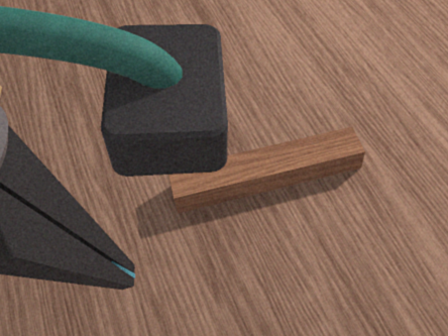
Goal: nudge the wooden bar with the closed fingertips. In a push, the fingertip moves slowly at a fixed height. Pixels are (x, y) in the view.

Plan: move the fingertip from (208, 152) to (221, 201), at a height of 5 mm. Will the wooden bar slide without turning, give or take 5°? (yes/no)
no
